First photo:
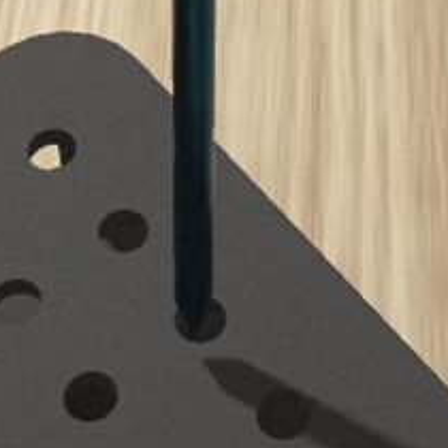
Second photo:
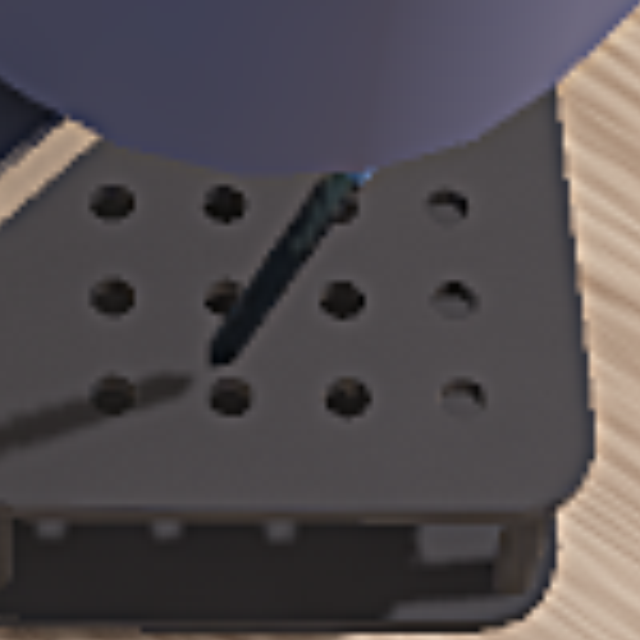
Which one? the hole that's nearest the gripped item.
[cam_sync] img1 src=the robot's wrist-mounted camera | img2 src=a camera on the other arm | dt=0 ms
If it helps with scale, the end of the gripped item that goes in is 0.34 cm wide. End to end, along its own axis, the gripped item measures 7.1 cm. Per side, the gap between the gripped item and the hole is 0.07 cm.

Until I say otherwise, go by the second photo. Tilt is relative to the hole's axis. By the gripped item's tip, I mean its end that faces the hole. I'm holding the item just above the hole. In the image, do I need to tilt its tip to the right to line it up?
Yes
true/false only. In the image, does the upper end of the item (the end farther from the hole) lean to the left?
false
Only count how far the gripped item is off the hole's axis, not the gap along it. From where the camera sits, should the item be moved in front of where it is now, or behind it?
in front
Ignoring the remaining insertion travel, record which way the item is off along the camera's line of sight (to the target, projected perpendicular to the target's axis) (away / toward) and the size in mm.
Away, 2 mm
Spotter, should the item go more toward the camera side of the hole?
Yes
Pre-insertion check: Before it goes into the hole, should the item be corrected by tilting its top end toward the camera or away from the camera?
Its top end should be tilted 8.7° away from the camera.
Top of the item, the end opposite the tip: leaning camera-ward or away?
Camera-ward
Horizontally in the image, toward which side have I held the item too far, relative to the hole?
The left.
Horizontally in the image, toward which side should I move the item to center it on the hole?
The right.
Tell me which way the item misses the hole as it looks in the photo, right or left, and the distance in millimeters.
Left, 2 millimeters
